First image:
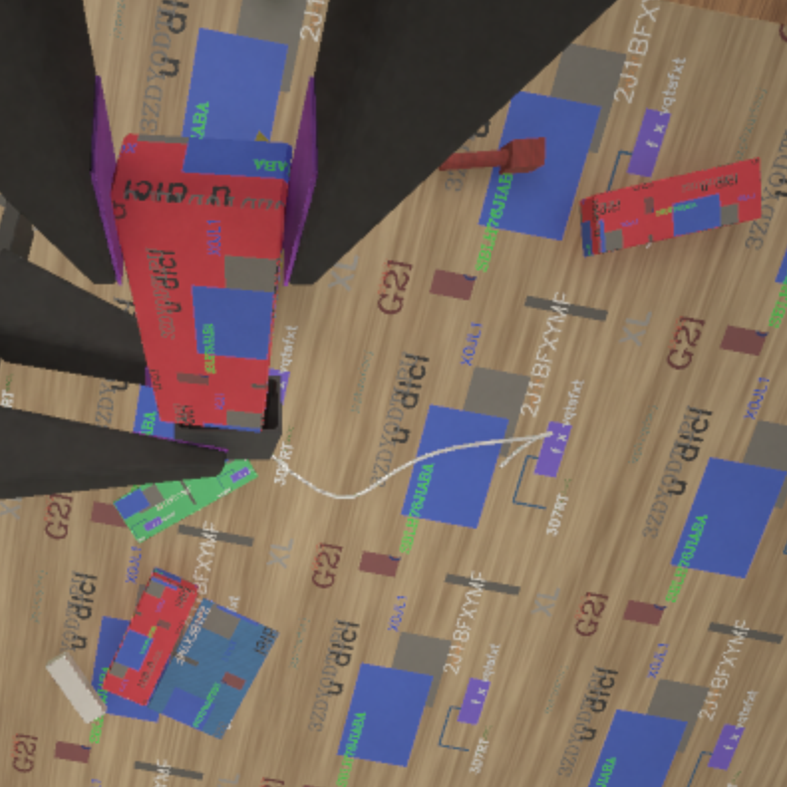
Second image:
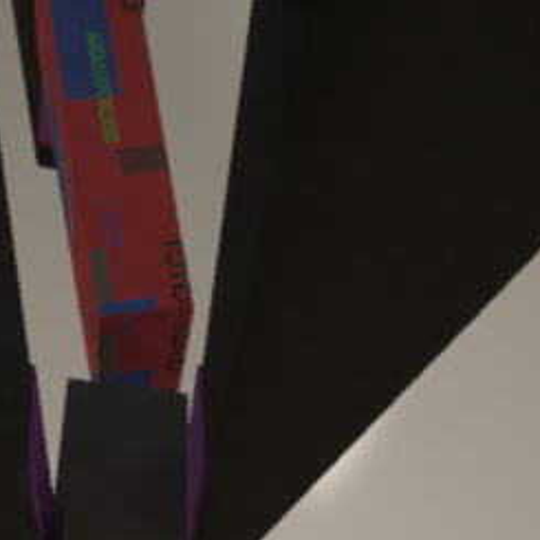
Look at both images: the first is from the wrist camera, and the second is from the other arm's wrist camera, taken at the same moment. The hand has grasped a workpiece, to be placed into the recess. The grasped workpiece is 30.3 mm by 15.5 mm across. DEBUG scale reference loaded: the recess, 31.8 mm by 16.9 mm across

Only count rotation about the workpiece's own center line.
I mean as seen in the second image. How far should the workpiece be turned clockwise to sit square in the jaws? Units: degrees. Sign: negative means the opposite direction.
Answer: +8
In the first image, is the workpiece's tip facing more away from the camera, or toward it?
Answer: Away
